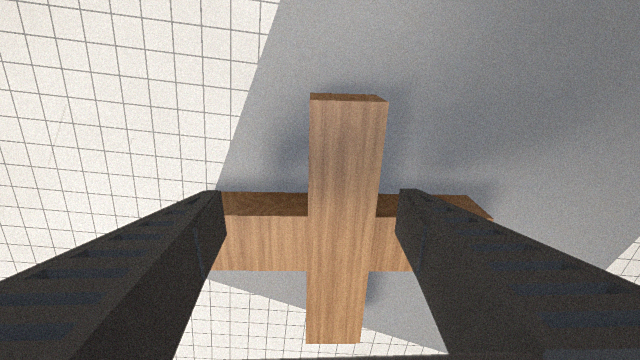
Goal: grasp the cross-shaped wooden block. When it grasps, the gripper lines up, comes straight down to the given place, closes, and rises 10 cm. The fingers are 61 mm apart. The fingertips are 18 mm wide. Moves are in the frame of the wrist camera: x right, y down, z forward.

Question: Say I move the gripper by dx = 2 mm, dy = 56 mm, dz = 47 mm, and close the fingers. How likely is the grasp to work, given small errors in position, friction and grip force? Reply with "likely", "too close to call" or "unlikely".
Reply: likely
